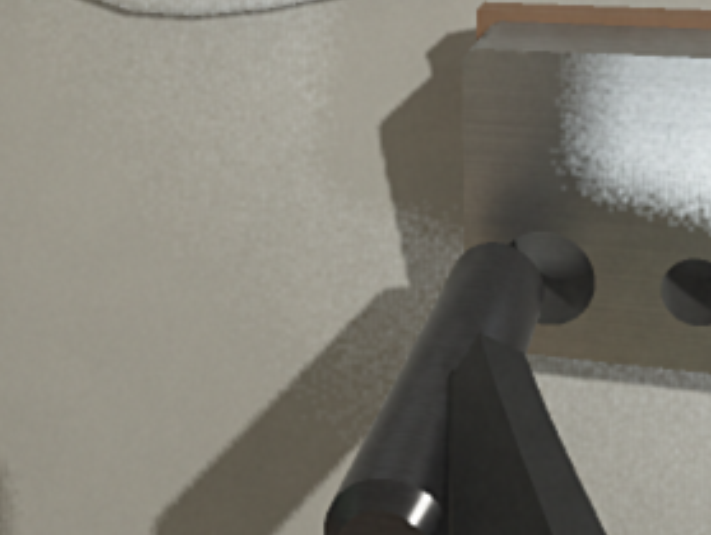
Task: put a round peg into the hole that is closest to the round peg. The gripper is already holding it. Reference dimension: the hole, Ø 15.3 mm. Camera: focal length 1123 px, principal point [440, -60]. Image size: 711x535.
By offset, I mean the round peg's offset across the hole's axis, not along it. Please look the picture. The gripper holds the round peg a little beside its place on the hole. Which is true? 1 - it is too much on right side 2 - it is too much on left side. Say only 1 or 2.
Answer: 2
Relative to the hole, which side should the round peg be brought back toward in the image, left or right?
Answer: Right
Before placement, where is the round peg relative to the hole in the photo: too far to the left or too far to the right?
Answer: It's too far to the left.
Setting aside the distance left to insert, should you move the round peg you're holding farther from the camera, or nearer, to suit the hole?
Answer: Farther
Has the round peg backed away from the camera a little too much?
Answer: No
